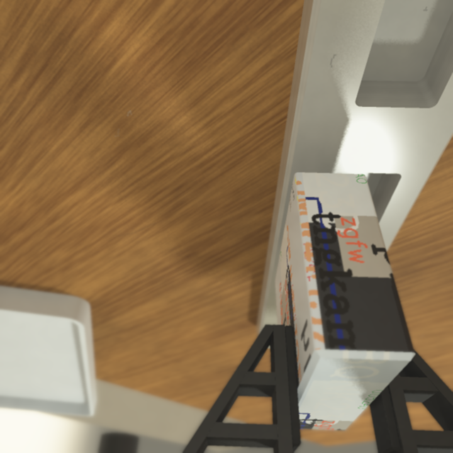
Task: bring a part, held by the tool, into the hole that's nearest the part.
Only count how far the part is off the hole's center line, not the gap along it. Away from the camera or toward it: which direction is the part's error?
Toward the camera.
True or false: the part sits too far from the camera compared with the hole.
False
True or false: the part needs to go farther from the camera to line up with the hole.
True
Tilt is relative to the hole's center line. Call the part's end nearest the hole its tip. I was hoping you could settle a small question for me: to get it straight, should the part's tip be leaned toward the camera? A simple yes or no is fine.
Yes
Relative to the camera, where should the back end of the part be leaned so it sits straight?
Away from the camera
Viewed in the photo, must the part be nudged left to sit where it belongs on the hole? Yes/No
No
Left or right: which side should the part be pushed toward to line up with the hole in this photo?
right
